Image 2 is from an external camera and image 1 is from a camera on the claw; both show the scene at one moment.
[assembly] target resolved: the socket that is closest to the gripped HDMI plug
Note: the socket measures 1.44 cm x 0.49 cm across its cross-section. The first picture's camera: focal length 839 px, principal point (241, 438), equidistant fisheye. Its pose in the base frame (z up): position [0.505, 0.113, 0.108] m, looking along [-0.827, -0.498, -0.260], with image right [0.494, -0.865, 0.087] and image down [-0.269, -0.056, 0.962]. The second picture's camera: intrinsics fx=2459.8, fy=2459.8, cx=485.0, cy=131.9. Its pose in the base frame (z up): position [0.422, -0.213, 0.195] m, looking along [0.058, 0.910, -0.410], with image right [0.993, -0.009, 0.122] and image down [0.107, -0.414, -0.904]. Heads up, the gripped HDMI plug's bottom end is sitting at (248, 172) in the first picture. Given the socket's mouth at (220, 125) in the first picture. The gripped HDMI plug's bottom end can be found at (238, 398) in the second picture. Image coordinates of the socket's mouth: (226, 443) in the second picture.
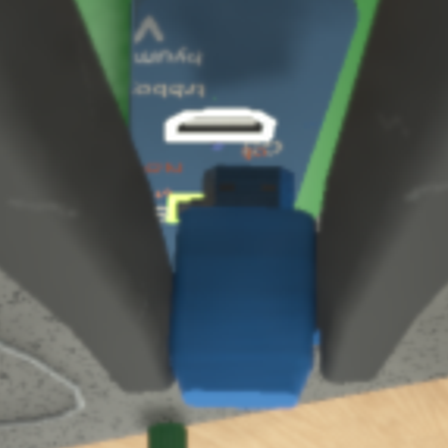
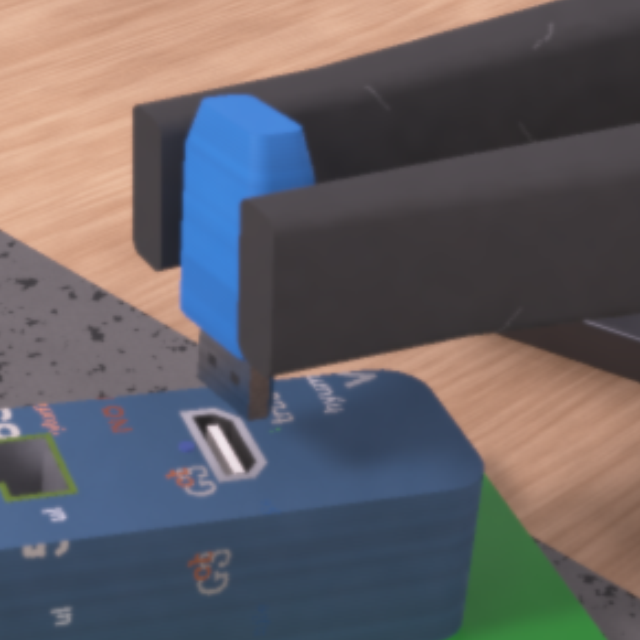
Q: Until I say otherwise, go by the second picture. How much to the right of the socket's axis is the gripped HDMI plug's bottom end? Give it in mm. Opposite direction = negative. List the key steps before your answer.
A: Leading end at (238, 398), socket at (226, 443)
Gap along the axis ≈ 8.9 mm
Pushed straight in, it lands at (232, 459)
Its miss has a component of 7.9 px right
Scale that way ≈ 7.94 px/mm
Offset = 7.9 / 7.94 = 1.0 mm
Final answer: 1.0
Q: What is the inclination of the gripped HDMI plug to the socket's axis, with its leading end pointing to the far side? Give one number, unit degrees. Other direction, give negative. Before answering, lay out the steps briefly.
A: Leading end at (238, 398)
30 mm back along its center line: (248, 170)
If it were straight, that would be at (258, 182)
The difference has a component of 12.8 px to the far side
At about 3.63 px/mm, that's 12.8 / 3.63 = 3.5 mm
Its back end leans asin(3.5 / 30) = 7° that way, so its leading end points to the near side
Final answer: -7
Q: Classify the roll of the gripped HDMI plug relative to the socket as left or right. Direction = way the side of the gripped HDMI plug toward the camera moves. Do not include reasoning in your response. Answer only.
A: Right
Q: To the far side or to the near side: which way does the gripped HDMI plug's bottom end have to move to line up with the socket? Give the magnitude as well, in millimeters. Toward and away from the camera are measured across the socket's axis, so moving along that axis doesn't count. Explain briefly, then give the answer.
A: The second picture: leading end at (238, 398), socket at (226, 443)
The first picture: leading end at (248, 172), socket at (220, 125)
Let g be the gap along the axis, d the offset away from the second picture's camera, and s the offset to the right in the second picture
s ≈ 1.0 mm
In the second picture it looks 5.7 mm out along the axis: 0.85 g + 0.53 d = 5.7
In the first picture it looks 3.6 mm across the axis (right is positive): -0.87 d + 0.5 s = 3.6
Solving: g = 8.9 mm, d = -3.6 mm
Final answer: Far side, 3.6 mm
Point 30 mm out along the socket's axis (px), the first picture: (237, 294)
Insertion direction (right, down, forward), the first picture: [-0.09, -0.96, 0.26]
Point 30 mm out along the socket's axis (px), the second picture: (245, 234)
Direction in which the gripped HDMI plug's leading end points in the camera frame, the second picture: [-0.07, 0.95, 0.30]
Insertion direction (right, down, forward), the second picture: [-0.12, 0.90, 0.41]
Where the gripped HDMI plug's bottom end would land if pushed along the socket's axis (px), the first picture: (243, 126)
